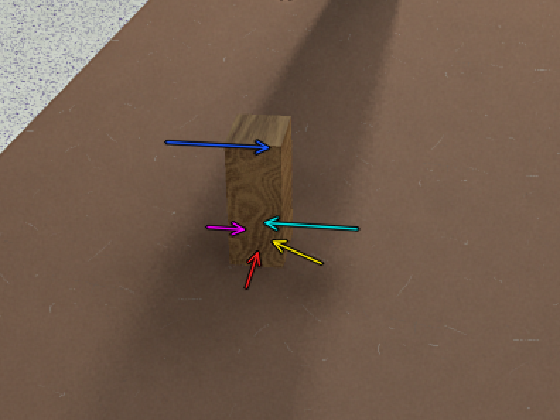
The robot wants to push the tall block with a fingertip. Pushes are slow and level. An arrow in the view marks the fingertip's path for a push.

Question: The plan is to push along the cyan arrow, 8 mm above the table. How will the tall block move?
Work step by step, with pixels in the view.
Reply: The push goes from [357, 228] to [265, 222].
In the view, it goes mostly left.
The center of mass is at [260, 191]. Projected to the push's height, it's at [261, 237].
The push's line passes above the center of mass.
Pushing left, above the center of mass, turns it counterclockwise.
Answer: It slides, and turns counterclockwise by about 45° (seen from above).
